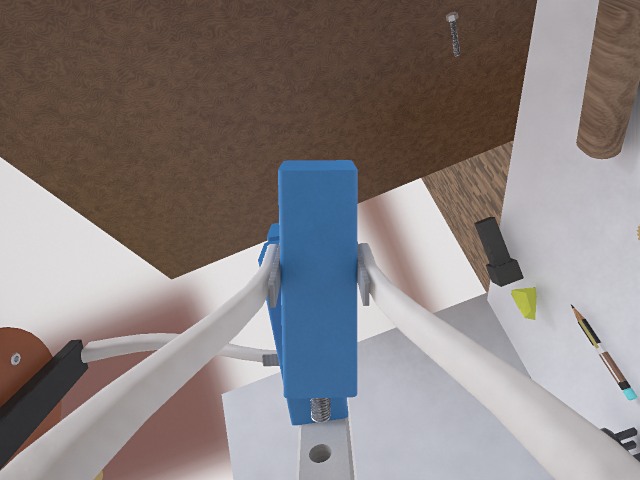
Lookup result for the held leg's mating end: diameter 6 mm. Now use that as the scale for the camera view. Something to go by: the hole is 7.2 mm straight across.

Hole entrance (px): [320, 453]
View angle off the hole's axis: 46 degrees
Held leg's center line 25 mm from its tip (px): [319, 343]
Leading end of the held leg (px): [320, 416]
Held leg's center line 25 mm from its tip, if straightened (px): [306, 345]

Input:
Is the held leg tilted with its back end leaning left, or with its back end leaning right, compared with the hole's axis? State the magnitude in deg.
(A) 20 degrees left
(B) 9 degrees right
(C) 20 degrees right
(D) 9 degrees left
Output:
B

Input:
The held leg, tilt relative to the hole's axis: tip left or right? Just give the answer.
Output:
Left

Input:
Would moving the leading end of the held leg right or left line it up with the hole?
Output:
Left
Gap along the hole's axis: 13.7 mm
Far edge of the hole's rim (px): [318, 444]
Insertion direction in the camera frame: [0.16, 0.94, 0.30]
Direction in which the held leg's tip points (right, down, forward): [0.01, 0.95, 0.30]
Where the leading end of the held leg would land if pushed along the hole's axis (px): [327, 452]
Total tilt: 9 degrees
